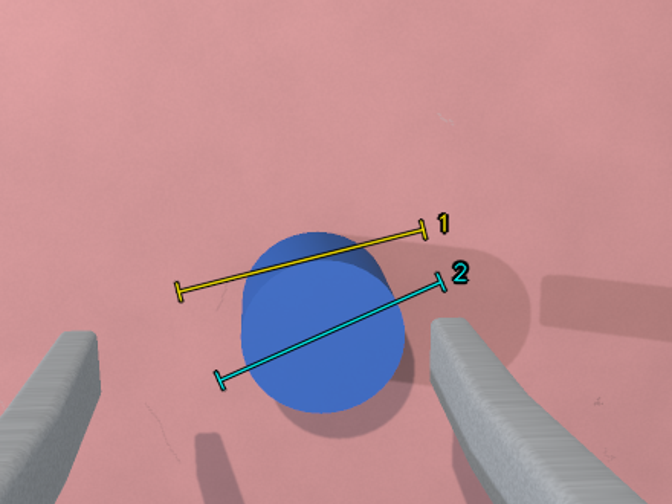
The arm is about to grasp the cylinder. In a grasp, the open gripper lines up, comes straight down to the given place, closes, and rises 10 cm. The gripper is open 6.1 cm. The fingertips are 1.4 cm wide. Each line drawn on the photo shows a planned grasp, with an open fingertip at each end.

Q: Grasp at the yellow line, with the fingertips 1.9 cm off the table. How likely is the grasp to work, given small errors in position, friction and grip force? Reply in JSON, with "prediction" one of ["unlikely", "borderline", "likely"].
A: {"prediction": "unlikely"}
